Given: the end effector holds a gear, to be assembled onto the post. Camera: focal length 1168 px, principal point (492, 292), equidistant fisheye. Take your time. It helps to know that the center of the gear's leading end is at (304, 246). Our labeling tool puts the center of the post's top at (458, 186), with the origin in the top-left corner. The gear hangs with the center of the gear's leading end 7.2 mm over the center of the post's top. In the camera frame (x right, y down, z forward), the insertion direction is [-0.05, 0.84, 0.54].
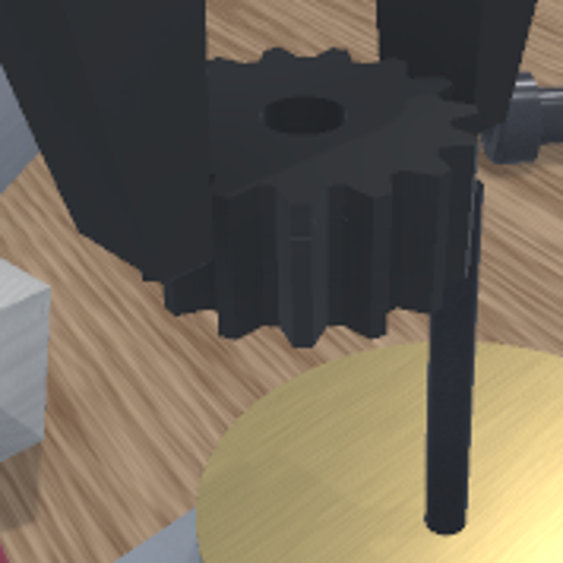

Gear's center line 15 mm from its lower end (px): (303, 122)
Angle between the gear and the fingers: 3 degrees
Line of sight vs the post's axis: 62 degrees
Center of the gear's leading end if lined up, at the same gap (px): (460, 137)
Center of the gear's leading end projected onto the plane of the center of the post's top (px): (306, 302)
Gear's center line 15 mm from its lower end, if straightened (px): (299, 120)
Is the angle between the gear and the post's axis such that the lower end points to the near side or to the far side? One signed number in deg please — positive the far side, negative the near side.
2
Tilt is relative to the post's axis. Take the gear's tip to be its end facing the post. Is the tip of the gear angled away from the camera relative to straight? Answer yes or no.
yes
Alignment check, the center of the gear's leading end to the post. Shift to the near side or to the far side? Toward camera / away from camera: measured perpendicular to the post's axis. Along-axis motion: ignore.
Far side
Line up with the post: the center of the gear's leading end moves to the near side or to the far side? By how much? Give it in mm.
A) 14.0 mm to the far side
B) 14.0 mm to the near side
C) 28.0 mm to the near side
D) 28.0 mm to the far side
D
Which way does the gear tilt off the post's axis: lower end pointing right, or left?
Left
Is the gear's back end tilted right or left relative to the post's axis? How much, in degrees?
Right, 2 degrees
